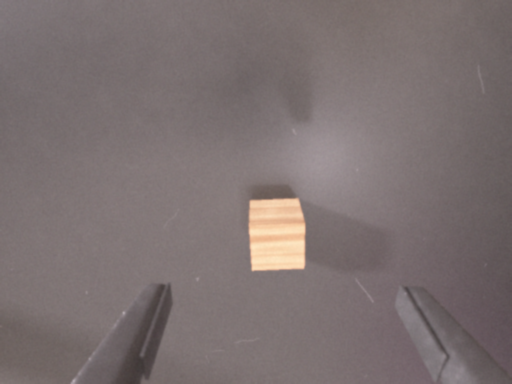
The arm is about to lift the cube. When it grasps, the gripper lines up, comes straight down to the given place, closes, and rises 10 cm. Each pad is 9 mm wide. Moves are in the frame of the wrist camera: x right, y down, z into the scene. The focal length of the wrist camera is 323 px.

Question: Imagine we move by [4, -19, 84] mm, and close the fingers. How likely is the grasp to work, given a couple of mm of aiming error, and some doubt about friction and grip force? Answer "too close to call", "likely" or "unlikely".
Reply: likely

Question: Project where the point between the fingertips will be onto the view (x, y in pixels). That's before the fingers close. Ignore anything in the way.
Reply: [278, 214]
